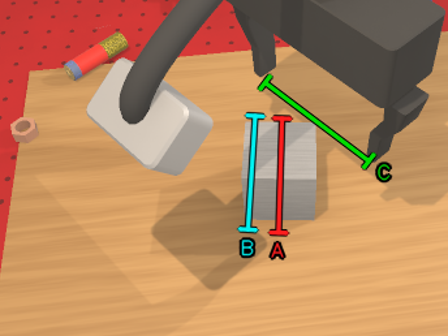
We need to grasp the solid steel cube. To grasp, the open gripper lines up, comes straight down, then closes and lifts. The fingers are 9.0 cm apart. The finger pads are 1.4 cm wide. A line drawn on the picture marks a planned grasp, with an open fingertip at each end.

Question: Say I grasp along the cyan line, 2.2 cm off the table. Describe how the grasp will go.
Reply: It's held firmly, and lifts cleanly.
